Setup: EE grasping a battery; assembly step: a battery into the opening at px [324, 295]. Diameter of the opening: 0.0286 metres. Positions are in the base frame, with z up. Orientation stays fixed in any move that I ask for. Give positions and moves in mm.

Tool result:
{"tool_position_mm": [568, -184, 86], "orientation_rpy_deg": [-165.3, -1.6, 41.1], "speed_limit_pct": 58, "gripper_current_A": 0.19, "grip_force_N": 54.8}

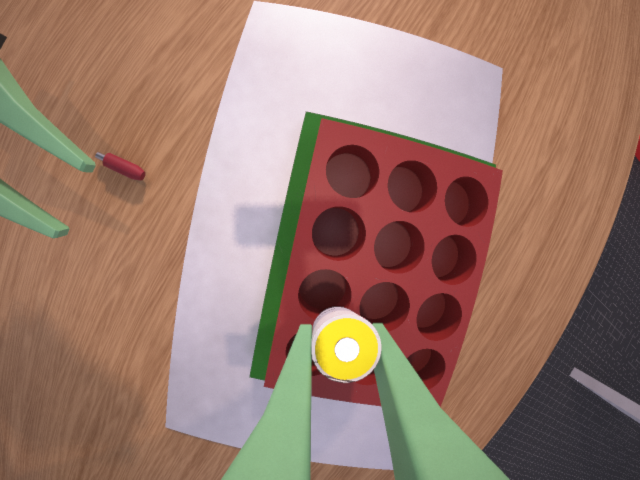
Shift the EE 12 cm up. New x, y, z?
[568, -184, 206]
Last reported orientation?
[-165.3, -1.6, 41.1]
